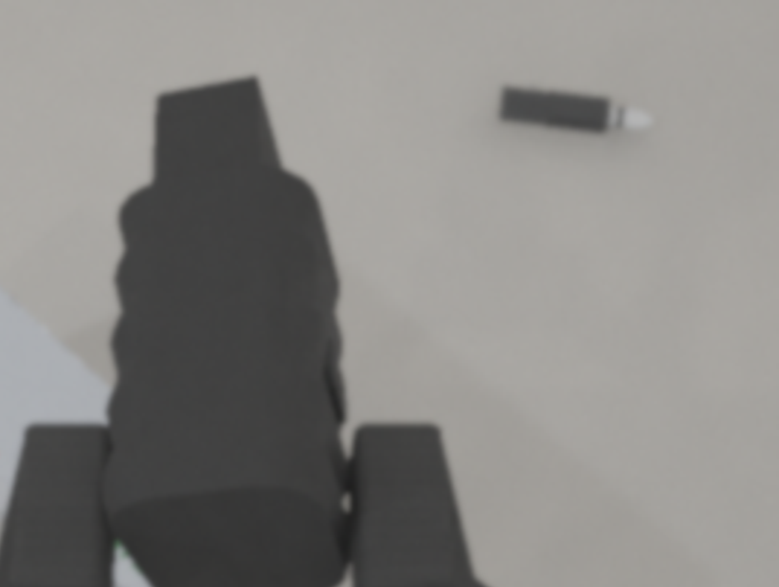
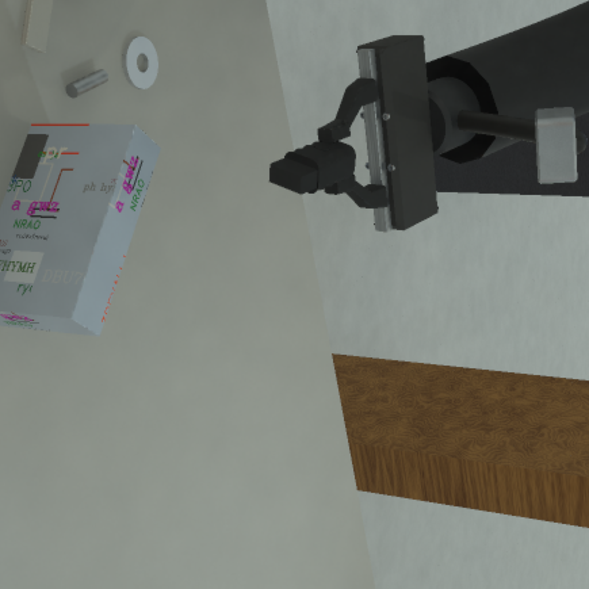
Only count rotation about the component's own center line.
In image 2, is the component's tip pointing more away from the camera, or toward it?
toward
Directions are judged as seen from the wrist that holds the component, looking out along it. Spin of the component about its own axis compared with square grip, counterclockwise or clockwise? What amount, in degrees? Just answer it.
counterclockwise, 13 degrees
